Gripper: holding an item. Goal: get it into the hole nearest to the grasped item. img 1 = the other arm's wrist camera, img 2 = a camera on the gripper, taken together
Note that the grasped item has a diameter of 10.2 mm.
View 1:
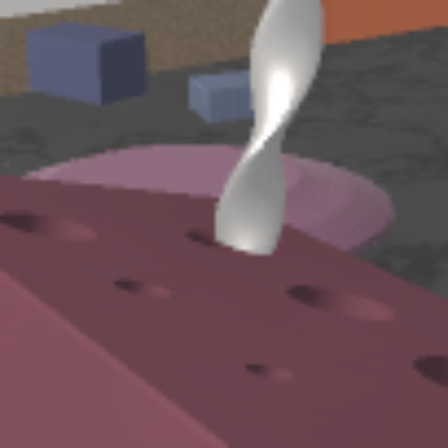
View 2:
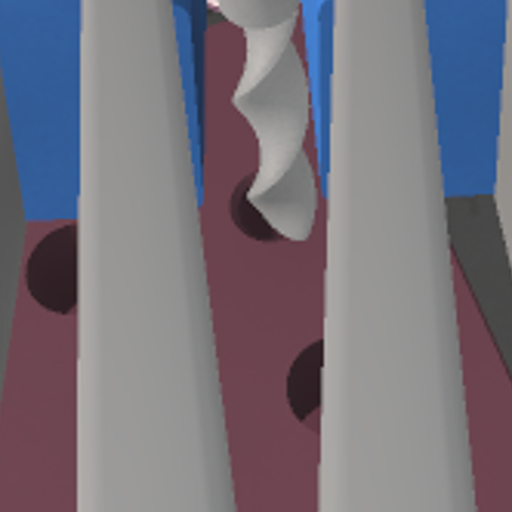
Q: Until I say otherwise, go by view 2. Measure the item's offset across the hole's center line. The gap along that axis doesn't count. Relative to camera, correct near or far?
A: Far
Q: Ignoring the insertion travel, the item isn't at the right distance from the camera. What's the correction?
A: Move it farther from the camera.
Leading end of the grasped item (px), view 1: x=242, y=246
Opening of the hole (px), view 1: x=226, y=242
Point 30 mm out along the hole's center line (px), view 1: x=269, y=49
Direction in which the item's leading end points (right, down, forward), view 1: [-0.17, 0.95, 0.25]
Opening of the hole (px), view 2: x=271, y=204
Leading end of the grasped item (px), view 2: x=284, y=217
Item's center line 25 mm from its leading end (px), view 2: x=274, y=129
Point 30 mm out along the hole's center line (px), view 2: x=258, y=96
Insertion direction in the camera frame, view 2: [0.01, 0.62, 0.79]
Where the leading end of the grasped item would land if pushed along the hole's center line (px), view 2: x=284, y=218
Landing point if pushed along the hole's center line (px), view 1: x=242, y=247
